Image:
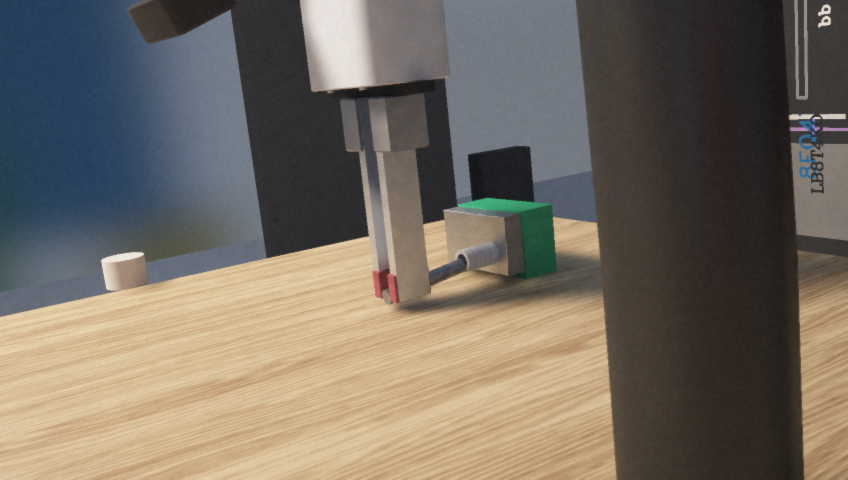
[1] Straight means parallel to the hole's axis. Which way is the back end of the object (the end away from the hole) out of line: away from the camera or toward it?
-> Away from the camera
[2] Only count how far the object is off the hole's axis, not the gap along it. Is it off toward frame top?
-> No
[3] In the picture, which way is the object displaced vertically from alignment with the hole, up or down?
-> Down
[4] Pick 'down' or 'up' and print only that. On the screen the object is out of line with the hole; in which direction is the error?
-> down
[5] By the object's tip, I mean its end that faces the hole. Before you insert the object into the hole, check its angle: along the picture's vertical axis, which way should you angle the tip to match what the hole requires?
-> Down
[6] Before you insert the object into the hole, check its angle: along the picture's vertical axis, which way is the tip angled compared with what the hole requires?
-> Up
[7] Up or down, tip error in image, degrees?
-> Up 7°
